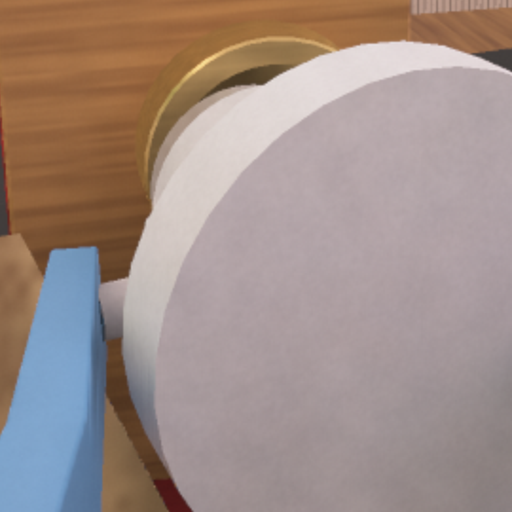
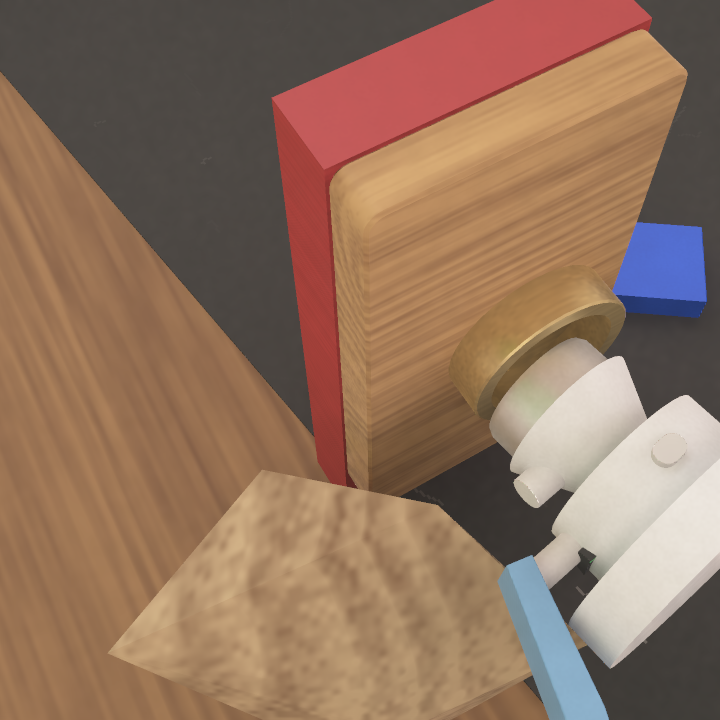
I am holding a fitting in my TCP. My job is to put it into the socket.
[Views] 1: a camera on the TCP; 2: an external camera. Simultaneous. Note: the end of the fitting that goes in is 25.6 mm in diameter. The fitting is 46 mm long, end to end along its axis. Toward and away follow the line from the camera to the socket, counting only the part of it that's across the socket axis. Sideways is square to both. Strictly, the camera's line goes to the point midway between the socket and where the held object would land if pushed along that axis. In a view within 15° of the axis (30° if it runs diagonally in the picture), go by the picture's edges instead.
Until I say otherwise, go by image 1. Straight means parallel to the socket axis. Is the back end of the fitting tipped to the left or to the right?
right
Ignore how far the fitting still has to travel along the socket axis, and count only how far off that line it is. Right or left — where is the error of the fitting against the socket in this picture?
Left
